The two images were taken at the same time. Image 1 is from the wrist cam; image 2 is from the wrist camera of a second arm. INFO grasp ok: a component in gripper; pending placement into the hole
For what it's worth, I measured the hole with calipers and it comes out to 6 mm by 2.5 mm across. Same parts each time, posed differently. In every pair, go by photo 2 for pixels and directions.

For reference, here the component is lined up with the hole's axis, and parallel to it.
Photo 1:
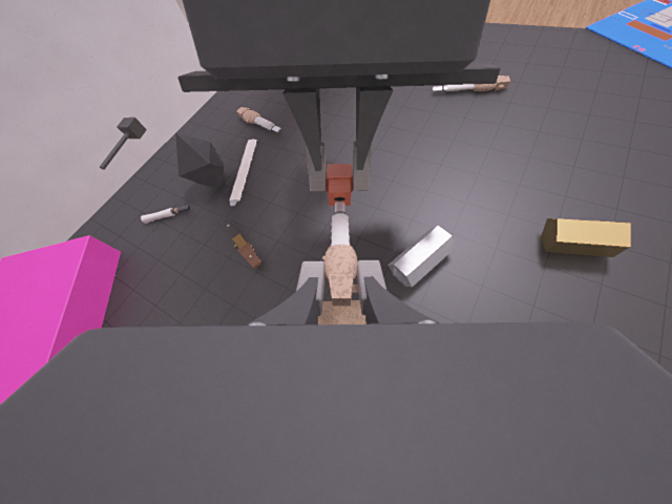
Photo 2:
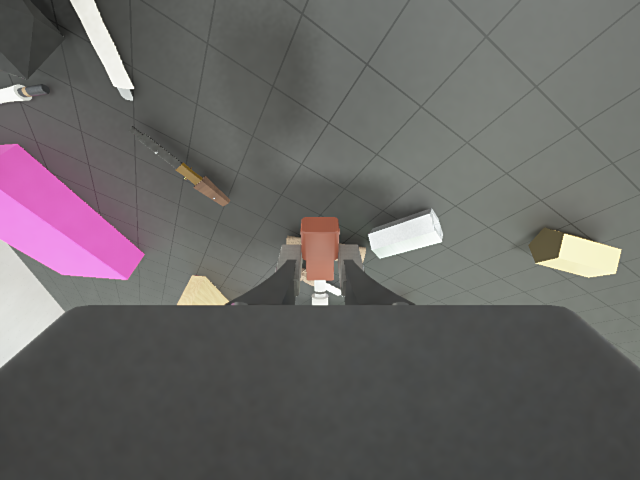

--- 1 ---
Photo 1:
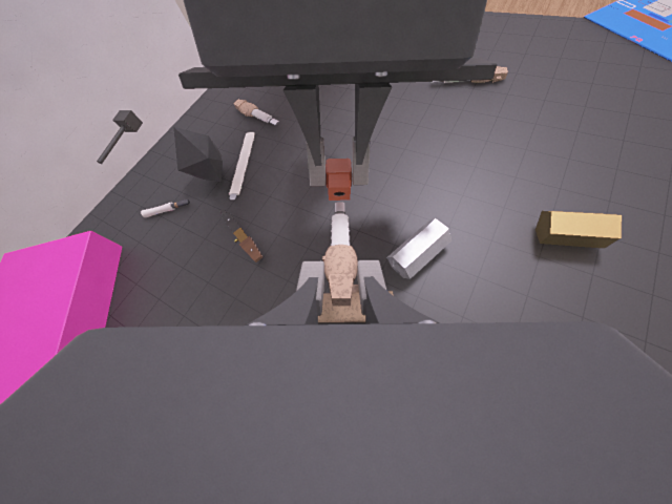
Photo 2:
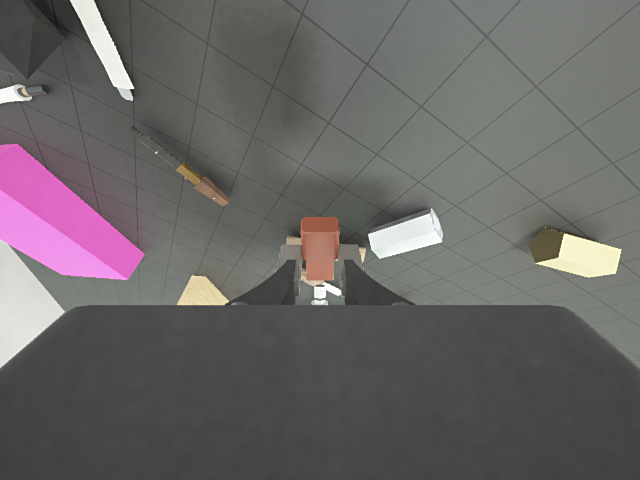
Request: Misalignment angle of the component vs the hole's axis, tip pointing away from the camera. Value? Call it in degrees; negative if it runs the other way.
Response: 2

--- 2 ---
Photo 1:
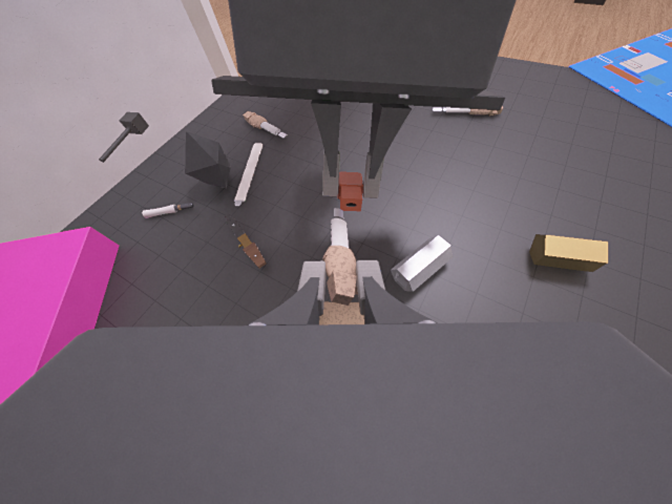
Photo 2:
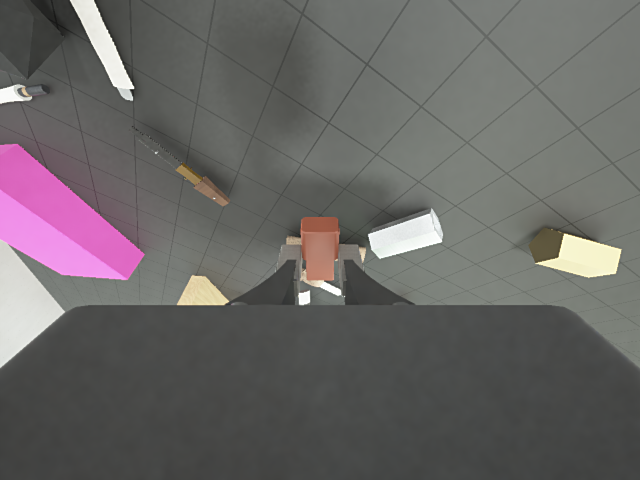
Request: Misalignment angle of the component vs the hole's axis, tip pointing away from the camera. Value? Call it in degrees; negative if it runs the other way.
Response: 4

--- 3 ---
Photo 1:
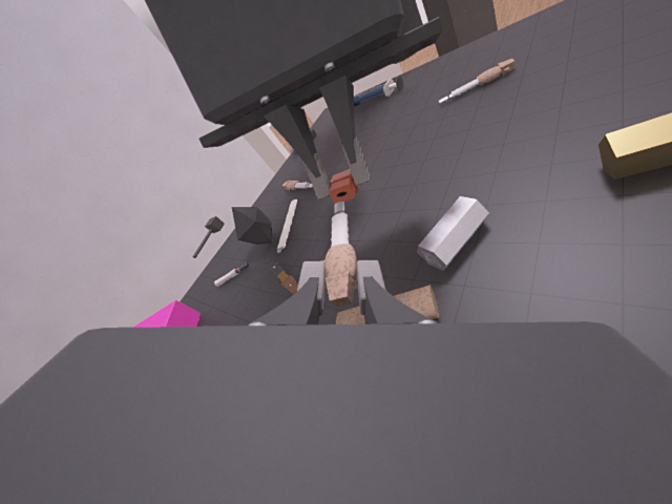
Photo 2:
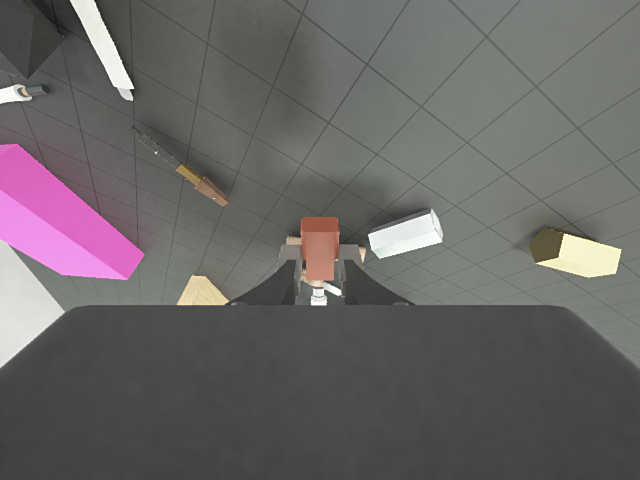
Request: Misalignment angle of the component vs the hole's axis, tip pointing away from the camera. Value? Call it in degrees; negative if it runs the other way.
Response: -17

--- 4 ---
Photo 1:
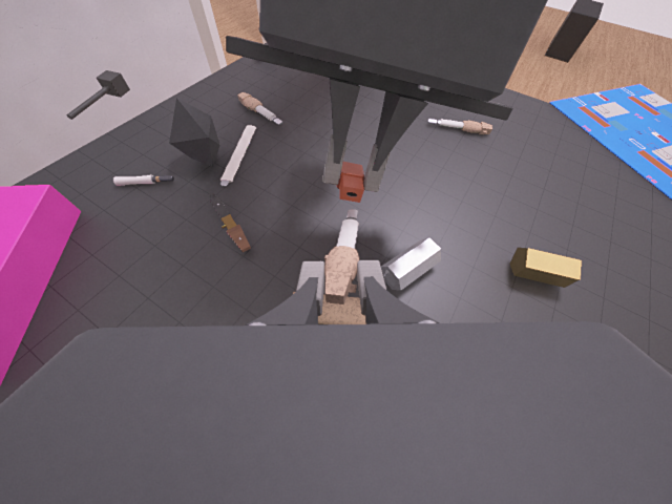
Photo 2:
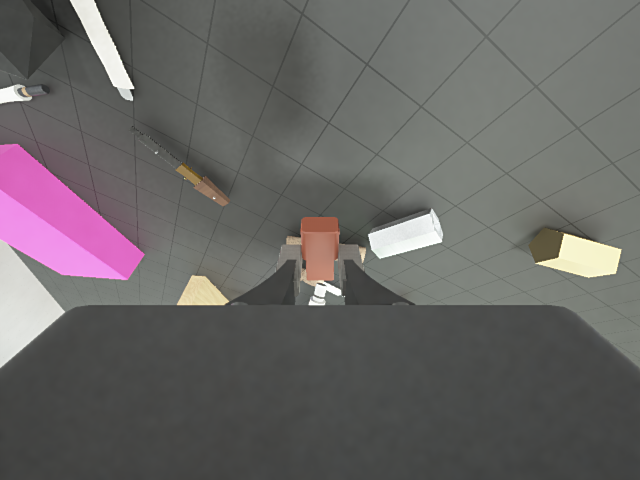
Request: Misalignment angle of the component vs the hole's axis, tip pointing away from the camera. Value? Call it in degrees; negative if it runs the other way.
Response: 0
